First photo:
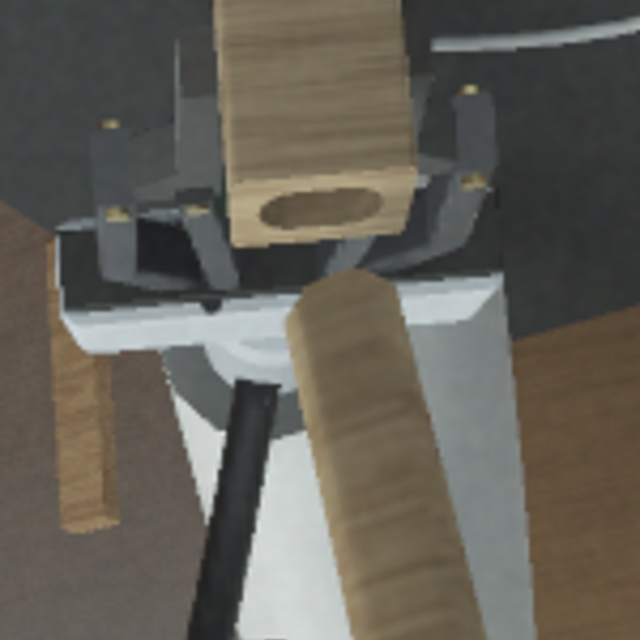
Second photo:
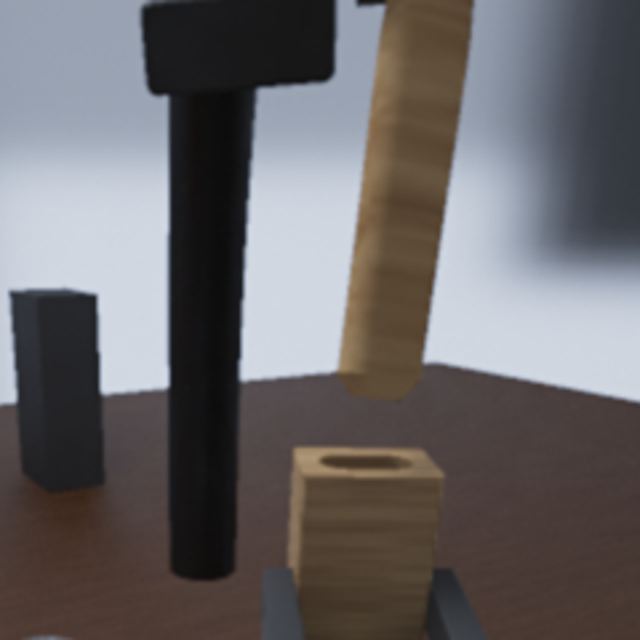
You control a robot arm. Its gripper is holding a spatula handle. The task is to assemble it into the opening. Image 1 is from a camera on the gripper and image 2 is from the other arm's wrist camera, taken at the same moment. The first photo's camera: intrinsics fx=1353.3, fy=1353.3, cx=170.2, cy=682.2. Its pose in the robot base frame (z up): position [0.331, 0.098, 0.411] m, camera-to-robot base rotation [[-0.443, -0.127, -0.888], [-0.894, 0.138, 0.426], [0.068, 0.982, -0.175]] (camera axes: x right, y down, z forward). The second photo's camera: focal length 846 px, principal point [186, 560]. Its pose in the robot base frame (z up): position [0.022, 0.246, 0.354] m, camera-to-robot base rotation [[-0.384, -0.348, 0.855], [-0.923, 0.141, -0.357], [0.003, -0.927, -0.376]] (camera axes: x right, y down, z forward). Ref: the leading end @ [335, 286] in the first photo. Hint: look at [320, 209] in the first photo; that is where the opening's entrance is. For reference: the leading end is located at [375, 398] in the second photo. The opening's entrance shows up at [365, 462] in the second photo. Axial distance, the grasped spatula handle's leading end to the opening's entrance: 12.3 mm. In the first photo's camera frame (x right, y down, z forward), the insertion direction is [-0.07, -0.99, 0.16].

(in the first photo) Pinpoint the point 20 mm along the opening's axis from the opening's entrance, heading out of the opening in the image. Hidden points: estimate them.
[333, 339]

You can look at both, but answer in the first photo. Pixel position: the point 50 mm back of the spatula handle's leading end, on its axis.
[409, 599]

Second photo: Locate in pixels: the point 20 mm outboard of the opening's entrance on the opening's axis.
[375, 357]

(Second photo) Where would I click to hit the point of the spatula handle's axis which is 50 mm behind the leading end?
[415, 112]

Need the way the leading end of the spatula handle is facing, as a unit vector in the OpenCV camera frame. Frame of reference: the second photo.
[-0.10, 0.98, 0.18]

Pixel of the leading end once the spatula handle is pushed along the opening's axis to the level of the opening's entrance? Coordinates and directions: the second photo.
[370, 461]

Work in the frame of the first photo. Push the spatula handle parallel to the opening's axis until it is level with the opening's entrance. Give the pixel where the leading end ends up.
[327, 207]

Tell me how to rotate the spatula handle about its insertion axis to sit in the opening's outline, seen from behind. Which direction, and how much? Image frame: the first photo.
Clockwise, 20 degrees

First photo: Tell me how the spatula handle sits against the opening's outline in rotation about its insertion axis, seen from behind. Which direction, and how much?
Counterclockwise, 20 degrees

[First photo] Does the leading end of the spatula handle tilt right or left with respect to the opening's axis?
left

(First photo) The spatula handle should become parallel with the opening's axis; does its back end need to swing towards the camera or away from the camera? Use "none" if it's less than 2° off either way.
away

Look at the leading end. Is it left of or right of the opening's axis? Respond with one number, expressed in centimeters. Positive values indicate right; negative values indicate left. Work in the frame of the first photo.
0.10

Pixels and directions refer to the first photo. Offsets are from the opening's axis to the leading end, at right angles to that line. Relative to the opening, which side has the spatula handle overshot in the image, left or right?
Right

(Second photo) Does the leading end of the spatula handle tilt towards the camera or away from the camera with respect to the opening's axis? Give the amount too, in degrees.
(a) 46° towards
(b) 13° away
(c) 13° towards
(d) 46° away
c

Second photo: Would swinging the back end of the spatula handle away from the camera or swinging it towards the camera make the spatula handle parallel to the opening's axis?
towards

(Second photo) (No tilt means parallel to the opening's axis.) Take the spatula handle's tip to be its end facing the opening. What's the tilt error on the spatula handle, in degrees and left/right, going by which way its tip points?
3° left
